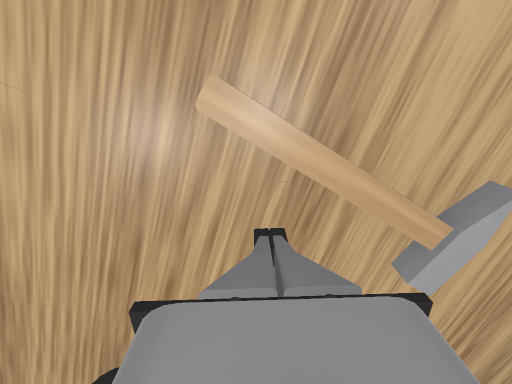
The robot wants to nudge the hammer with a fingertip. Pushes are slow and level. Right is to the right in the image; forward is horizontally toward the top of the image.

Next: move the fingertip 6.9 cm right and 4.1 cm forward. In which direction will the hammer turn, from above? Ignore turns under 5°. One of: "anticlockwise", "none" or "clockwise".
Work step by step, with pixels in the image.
The push goes from (269, 236) to (392, 171).
In the image, it goes mostly right.
The center of mass is at (432, 237).
The push's line passes above the center of mass.
Pushing right, above the center of mass, turns it clockwise.
Answer: clockwise
